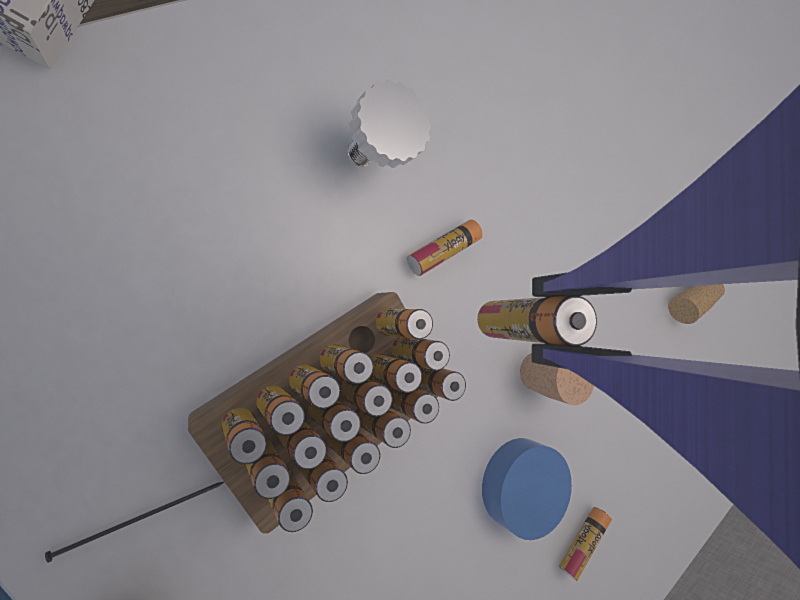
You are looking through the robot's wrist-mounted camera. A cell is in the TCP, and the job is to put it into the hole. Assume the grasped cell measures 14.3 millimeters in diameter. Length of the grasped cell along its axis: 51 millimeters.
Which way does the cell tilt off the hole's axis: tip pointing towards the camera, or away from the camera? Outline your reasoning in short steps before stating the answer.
If it were straight, the cell would be seen about 37° from end-on
It's seen about 27° from end-on
Its back end leans 37 - 27 = 10° towards the camera, so its tip points away from the camera
So: away
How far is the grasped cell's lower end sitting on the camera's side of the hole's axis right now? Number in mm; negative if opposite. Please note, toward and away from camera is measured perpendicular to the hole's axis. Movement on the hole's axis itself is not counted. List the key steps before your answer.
Tip at (493, 319), hole at (361, 339)
Gap along the axis ≈ 82.6 mm
Pushed straight in, it lands at (401, 315)
Its miss has a component of 37.0 px away from the camera
Scale that way ≈ 1.7 px/mm
Offset = 37.0 / 1.7 = 21.8 mm
So: -21.8
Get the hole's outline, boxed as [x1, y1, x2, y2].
[348, 325, 374, 353]
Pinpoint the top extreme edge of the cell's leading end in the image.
(495, 300)
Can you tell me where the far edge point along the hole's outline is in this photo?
(374, 341)
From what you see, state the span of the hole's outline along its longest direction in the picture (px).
28 px
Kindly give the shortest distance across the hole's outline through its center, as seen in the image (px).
26 px
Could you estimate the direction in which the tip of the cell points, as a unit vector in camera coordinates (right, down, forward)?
[-0.27, 0.03, 0.96]
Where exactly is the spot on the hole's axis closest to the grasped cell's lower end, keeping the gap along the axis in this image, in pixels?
(441, 354)
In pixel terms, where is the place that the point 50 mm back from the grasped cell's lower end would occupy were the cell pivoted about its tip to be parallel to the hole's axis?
(601, 323)
